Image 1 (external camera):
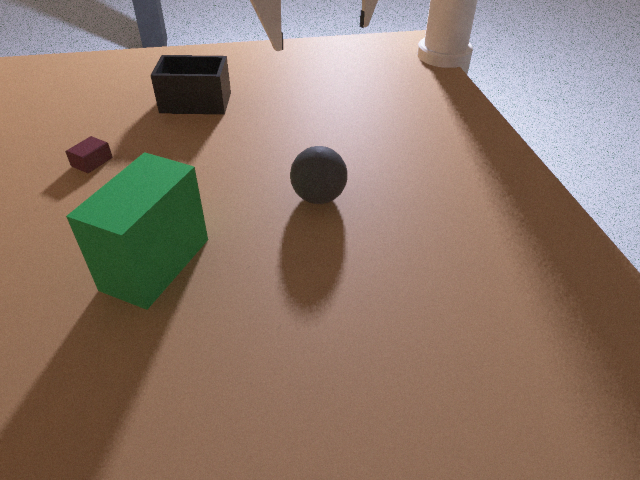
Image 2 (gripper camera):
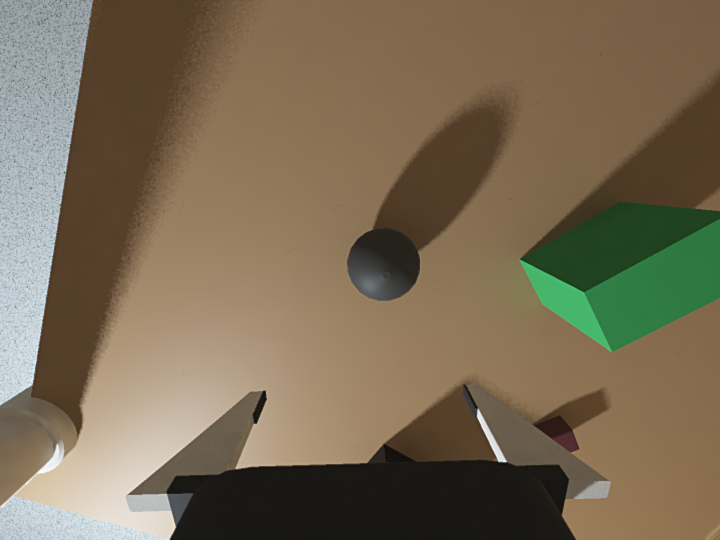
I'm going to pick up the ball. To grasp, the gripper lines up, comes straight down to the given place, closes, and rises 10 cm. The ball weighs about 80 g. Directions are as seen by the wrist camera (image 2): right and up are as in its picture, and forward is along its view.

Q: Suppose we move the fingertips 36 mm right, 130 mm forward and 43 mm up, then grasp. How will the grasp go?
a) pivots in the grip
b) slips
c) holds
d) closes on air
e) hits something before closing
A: b

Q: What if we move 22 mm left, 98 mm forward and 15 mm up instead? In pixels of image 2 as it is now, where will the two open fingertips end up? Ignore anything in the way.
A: (275, 326) and (393, 322)

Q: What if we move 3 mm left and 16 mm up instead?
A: (260, 361) and (456, 355)
